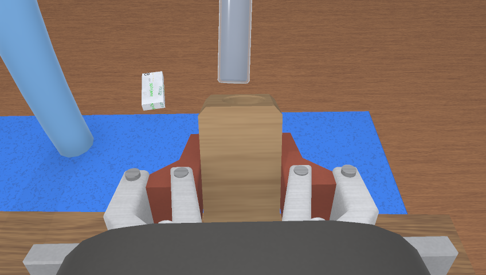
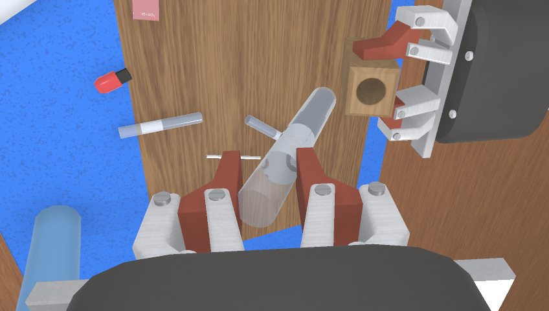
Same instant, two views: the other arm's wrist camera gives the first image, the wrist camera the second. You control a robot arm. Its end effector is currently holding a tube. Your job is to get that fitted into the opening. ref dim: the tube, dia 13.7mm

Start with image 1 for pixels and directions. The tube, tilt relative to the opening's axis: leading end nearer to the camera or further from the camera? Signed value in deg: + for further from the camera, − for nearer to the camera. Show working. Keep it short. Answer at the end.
If it were straight, the tube would be seen about 81° from end-on
It's seen about 93° from end-on
Its tail end leans 93 - 81 = 12° further from the camera, so its leading end points nearer to the camera
=> -12

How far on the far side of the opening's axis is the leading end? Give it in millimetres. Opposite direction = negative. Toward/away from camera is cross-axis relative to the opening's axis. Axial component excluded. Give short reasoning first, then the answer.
Image 1: leading end at (233, 82), opening at (243, 99)
Image 2: leading end at (323, 98), opening at (370, 92)
Let g be the gap along the axis, d the offset away from image 1's camera, and s the offset to the right in image 1
s ≈ -4.0 mm
In image 1 it looks 7.1 mm out along the axis: 0.98 g + 0.2 d = 7.1
In image 2 it looks -24.0 mm across the axis (right is positive): -0.93 d + 0.37 s = -24.0
Solving: g = 2.3 mm, d = 24.2 mm
=> 24.2

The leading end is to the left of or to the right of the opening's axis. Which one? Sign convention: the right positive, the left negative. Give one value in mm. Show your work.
Leading end at (233, 82), opening at (243, 99)
Gap along the axis ≈ 2.2 mm
Pushed straight in, it lands at (233, 87)
Its miss has a component of 10.1 px to the left
Scale that way ≈ 2.53 px/mm
Offset = 10.1 / 2.53 = 4.0 mm
=> -4.0

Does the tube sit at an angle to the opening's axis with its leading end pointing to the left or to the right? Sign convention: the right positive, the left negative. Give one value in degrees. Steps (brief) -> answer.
Leading end at (233, 82)
30 mm back along its center line: (235, 10)
If it were straight, that would be at (231, 7)
The difference has a component of 3.4 px to the right
At about 2.44 px/mm, that's 3.4 / 2.44 = 1.4 mm
Its tail end leans asin(1.4 / 30) = 3° that way, so its leading end points to the left
=> -3
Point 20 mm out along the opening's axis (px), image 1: (243, 41)
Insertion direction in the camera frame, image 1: [0.01, 0.95, 0.31]
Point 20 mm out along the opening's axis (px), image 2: (375, 107)
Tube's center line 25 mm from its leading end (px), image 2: (312, 116)
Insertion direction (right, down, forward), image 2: [0.11, -0.52, 0.85]
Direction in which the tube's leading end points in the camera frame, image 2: [0.31, -0.45, 0.83]
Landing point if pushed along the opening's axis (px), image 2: (323, 97)

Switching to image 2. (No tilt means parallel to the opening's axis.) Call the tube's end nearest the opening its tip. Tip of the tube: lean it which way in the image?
Left

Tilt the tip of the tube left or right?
Left
